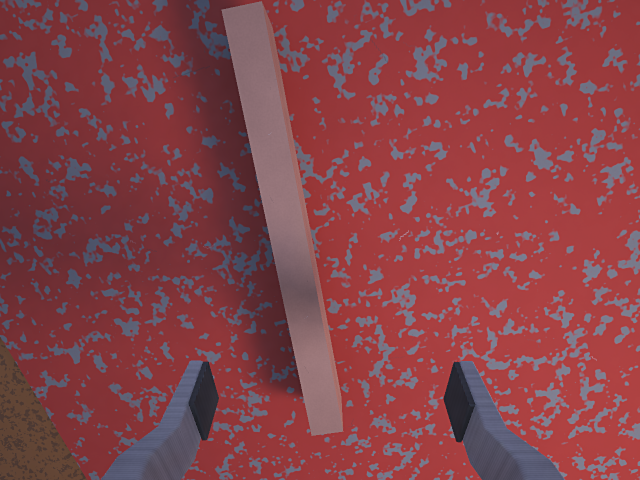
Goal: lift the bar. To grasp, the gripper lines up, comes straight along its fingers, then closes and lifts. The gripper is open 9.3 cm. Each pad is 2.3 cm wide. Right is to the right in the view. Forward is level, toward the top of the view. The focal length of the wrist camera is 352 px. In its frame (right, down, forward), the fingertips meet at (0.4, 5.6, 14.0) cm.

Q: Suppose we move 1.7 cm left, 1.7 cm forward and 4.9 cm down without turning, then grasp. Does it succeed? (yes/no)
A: yes

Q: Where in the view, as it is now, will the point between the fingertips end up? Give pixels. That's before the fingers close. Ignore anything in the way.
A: (298, 294)

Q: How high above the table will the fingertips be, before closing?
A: 2.0 cm
